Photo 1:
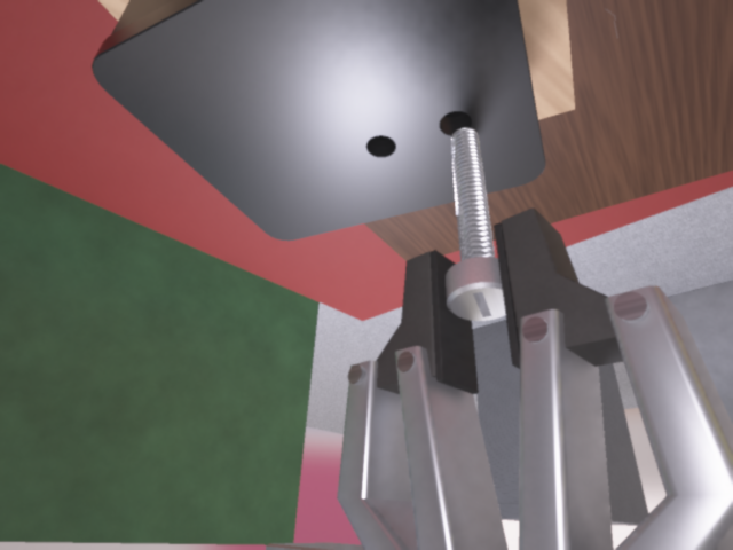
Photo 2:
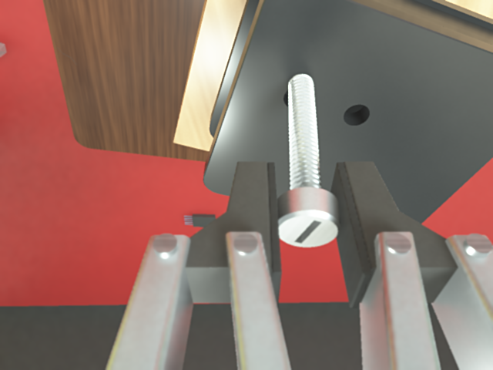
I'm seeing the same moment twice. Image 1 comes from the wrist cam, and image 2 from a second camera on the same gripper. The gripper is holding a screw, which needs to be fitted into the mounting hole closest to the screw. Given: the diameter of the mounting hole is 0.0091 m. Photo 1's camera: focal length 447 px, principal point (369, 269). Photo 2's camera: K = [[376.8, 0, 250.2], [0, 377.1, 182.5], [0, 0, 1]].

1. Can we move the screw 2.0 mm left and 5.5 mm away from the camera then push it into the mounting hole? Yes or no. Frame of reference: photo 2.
No. Swing the screw's tail end 4° right and 4° towards the camera, pivoting on its tip. Then make that move, and guide it straight in.
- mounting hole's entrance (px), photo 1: (455, 123)
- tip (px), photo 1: (464, 138)
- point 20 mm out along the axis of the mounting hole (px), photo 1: (459, 178)
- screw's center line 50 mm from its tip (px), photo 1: (480, 282)
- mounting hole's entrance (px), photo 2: (297, 98)
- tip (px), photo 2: (301, 83)
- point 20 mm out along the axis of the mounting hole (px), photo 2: (302, 136)
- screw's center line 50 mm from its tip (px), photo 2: (306, 211)
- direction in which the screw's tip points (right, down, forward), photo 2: [0.06, -0.78, 0.63]
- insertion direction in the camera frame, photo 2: [0.00, -0.72, 0.69]
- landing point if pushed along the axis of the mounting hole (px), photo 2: (300, 82)
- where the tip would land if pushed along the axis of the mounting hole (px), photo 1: (464, 137)
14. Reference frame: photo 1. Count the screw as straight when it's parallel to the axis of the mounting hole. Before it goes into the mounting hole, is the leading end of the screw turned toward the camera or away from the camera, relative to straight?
away
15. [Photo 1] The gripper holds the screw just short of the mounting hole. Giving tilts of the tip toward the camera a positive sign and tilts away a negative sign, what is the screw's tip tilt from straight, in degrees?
-6°
